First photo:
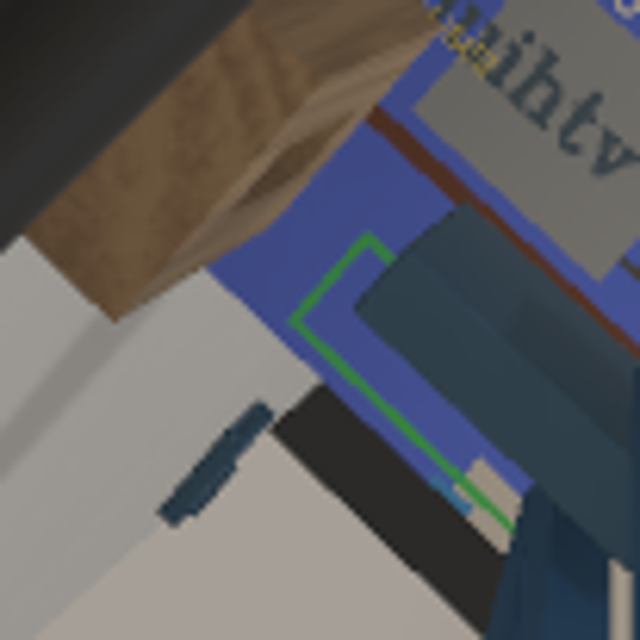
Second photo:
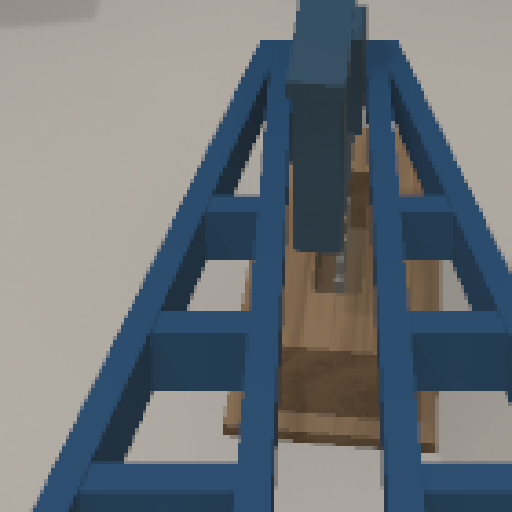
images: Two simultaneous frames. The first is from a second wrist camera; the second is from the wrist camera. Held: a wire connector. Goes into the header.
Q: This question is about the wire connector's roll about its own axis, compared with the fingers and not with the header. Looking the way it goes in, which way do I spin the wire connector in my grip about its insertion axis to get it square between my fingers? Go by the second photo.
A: Counterclockwise
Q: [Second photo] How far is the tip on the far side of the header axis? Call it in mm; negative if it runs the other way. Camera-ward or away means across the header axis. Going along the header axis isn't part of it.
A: -2.4
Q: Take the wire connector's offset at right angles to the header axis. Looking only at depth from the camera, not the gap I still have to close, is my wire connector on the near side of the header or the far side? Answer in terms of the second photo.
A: It's on the near side.
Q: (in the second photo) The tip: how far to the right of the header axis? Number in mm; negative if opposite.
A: -1.9
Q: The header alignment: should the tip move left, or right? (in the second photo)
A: Right
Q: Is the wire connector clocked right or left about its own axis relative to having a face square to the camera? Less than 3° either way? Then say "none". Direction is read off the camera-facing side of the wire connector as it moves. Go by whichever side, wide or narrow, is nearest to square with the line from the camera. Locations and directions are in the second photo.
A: Left
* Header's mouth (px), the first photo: (294, 161)
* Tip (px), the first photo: (410, 251)
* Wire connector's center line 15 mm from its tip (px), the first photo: (598, 427)
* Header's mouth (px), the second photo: (342, 229)
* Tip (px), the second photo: (325, 190)
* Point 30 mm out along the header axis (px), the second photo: (343, 26)
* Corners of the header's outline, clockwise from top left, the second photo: (325, 168), (371, 172), (361, 295), (311, 291)
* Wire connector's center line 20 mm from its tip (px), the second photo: (324, 51)
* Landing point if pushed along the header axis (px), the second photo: (325, 248)
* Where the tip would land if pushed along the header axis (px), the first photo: (299, 147)
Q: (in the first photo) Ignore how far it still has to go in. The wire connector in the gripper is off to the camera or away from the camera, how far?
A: To the camera, 3.0 mm.
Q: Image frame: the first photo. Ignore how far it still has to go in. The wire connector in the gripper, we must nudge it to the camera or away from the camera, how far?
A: Away from the camera, 3.0 mm.
